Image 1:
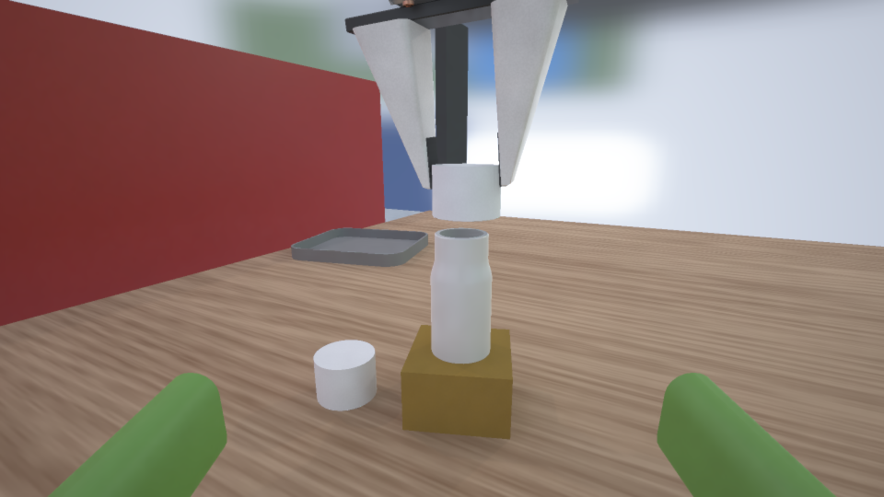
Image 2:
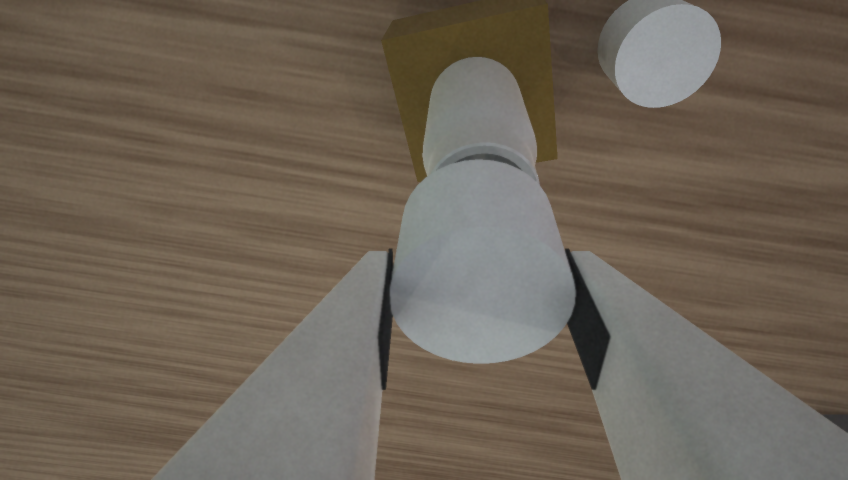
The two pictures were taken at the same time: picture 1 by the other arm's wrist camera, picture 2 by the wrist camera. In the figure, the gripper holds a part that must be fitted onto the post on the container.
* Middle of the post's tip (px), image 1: (461, 233)
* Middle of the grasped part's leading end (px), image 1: (466, 215)
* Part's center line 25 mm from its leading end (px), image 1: (466, 165)
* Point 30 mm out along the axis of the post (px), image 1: (461, 173)
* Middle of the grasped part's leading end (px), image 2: (476, 226)
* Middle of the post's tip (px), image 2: (482, 196)
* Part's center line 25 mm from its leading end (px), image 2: (480, 301)
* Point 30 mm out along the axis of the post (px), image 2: (489, 277)
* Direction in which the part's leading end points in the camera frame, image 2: [0.06, -0.58, 0.82]
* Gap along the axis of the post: 8.5 mm
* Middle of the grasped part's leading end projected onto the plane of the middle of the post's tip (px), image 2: (475, 207)
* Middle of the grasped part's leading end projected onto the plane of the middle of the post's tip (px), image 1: (466, 232)
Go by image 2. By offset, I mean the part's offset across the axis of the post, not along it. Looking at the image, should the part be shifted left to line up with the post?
No
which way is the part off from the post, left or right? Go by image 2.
left
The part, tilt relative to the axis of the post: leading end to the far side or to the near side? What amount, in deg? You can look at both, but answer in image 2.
0 deg
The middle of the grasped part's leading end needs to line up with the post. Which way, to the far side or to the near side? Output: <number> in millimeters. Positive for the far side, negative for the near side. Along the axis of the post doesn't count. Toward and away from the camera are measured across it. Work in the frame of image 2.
-2.9
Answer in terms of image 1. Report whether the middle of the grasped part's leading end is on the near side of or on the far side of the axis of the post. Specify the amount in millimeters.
Far side, 2.6 mm
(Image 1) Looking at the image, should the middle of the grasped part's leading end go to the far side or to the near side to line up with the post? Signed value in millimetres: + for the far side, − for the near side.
-2.6
